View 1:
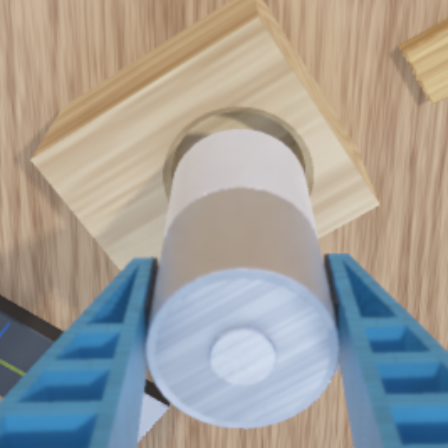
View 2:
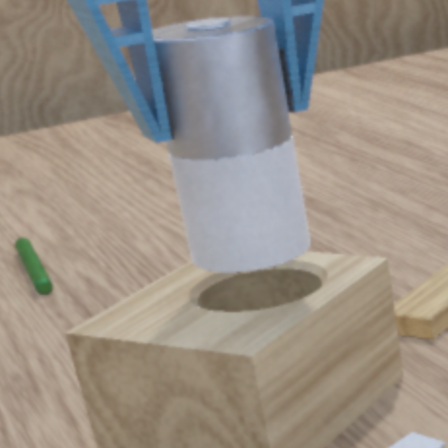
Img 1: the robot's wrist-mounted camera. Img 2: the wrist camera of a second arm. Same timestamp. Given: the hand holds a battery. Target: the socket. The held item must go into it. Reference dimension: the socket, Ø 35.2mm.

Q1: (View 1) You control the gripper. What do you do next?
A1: Shift the battery 1.1 mm away from the viewer. Then slide it straight in.
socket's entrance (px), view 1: (238, 177)
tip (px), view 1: (239, 190)
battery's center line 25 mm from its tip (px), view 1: (240, 243)
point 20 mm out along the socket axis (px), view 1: (239, 215)
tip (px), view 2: (251, 251)
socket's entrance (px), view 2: (258, 284)
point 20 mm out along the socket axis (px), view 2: (246, 216)
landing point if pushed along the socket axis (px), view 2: (257, 283)
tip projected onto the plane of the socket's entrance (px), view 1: (239, 173)
